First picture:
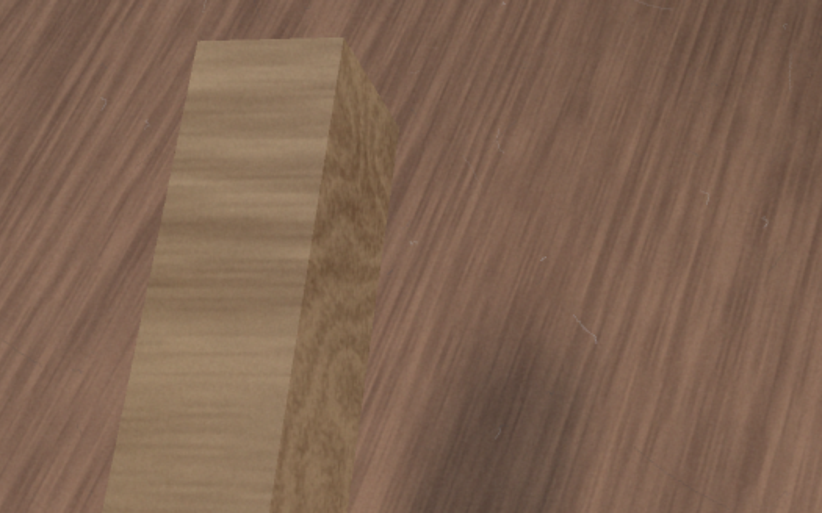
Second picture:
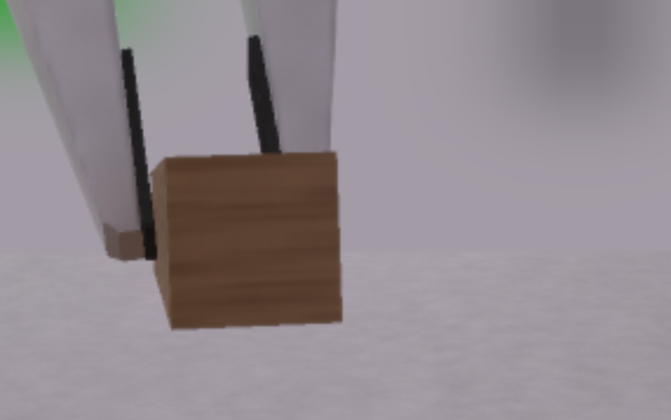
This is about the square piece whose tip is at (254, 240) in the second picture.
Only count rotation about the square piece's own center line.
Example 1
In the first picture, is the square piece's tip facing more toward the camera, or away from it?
Away

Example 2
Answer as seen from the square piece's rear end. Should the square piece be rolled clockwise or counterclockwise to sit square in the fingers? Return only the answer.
Clockwise

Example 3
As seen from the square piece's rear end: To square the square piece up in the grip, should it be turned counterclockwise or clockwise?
Clockwise

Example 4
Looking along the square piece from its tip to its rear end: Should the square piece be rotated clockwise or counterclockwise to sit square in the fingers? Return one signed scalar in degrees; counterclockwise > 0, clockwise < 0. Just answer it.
4

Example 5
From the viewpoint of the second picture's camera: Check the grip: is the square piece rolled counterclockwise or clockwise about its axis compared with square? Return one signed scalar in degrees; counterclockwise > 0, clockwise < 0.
-4
